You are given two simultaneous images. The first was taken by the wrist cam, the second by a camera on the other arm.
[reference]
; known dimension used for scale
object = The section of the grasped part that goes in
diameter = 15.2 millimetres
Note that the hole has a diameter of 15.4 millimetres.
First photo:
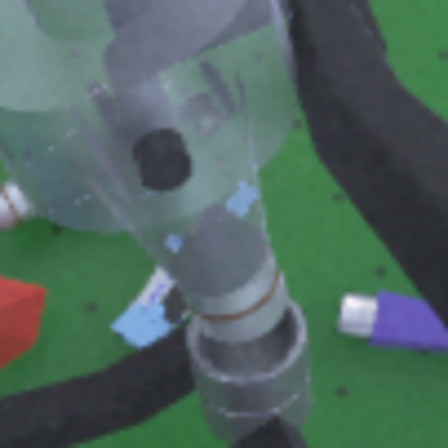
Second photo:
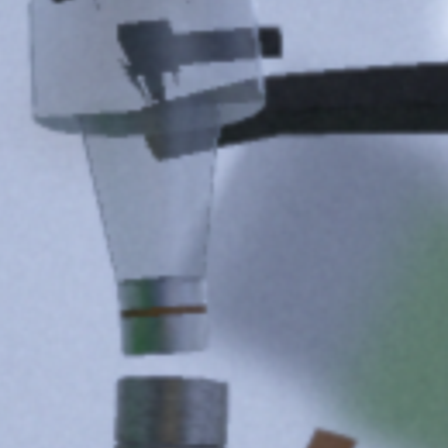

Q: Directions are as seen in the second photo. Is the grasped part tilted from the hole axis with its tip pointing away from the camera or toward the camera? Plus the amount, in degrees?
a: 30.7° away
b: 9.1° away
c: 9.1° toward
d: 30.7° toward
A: b
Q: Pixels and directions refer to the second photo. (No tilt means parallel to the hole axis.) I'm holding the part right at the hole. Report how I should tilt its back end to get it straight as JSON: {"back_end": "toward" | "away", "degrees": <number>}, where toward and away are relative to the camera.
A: {"back_end": "away", "degrees": 9.1}
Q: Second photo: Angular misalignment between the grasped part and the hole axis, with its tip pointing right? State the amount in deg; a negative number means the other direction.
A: 6.5
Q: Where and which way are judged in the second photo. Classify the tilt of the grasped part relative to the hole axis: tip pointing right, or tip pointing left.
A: Right
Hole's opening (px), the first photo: (245,331)
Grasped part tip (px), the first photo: (242,306)
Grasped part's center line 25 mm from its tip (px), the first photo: (194,204)
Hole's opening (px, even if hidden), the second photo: (173,380)
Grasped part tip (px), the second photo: (165,352)
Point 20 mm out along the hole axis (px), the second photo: (178,266)
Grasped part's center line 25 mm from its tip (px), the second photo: (155,208)
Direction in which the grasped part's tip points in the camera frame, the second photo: [0.07, 1.00, 0.04]
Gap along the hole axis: 4.8 mm
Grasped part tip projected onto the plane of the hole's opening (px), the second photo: (164,380)
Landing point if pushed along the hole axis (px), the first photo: (245,323)
